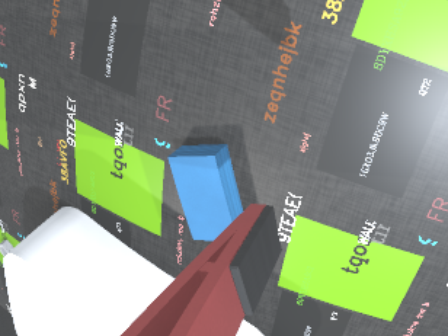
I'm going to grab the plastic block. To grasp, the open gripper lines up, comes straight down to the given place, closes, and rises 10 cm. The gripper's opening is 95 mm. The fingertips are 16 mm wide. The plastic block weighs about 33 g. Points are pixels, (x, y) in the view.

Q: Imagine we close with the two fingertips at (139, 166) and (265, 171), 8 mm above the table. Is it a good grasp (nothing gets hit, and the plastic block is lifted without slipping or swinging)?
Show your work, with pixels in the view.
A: Way in: clear.
The fingers overlap it by 9 mm from their tips.
Width at the pads: 35 mm
Once gripped, the pads press on it head-on.
Weight: about 33 g
Center of mass: (208, 194), 17 mm horizontally from the middle of where it's gripped
The pads can hold that.
Answer: Yes.
